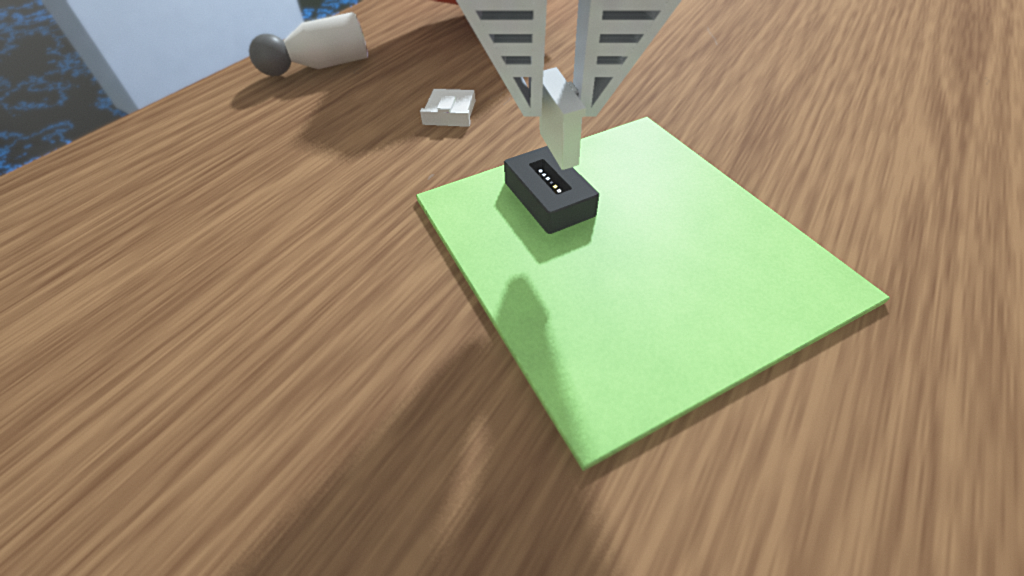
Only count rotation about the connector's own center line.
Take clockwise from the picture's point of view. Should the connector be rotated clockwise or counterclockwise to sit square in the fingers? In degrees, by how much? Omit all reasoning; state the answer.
clockwise, 18.6°
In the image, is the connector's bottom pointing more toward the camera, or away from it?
away
